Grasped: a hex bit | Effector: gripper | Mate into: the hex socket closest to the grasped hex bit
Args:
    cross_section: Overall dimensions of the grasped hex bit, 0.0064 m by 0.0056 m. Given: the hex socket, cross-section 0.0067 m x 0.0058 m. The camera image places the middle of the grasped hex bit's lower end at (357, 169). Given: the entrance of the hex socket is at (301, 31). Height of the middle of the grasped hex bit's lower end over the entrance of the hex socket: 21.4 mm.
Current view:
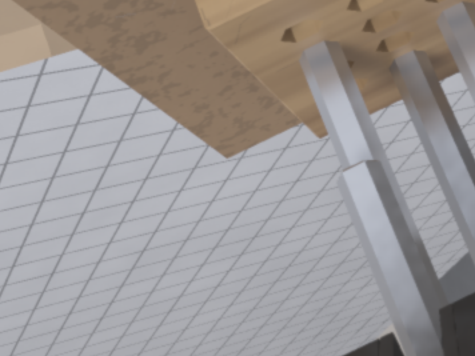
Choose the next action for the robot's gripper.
It's lined up and straight, so guide it straight in.
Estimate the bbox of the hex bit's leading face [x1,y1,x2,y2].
[336, 158, 378, 179]
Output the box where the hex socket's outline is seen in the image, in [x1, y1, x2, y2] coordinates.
[281, 19, 322, 42]
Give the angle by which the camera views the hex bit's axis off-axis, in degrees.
72.5°
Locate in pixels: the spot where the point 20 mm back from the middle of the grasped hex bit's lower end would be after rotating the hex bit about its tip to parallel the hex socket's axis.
(416, 314)
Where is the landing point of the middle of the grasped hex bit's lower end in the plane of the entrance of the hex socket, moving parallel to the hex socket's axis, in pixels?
(301, 31)
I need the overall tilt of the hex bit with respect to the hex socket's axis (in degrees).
0.3°
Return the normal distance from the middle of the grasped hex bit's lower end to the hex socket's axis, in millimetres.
0.1 mm
